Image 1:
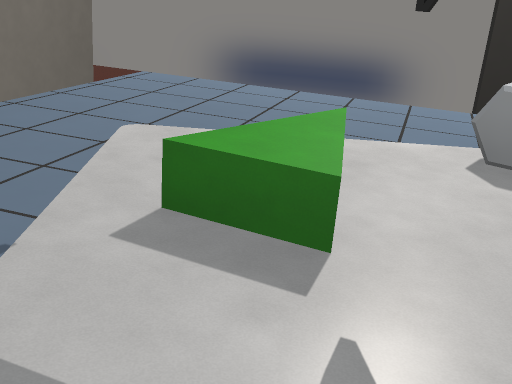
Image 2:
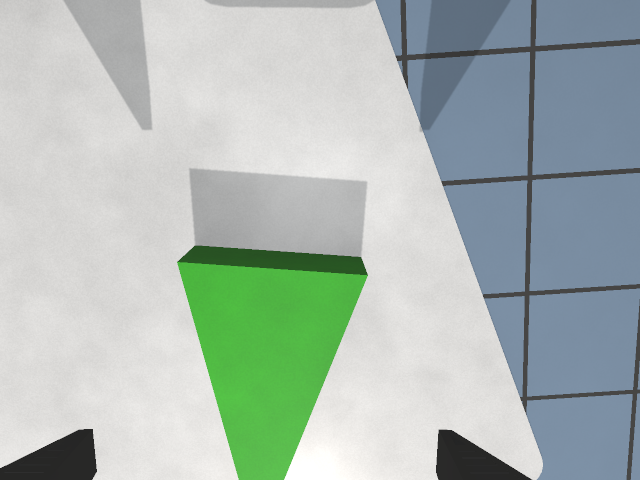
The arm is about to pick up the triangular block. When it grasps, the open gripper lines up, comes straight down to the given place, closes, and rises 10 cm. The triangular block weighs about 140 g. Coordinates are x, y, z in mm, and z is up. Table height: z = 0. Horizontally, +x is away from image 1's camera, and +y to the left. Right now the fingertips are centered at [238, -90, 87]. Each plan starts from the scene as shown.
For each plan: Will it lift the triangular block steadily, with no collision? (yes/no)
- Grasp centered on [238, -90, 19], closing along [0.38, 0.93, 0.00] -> yes
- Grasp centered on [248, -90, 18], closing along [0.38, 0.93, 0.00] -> yes
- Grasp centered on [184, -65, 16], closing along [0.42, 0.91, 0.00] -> no
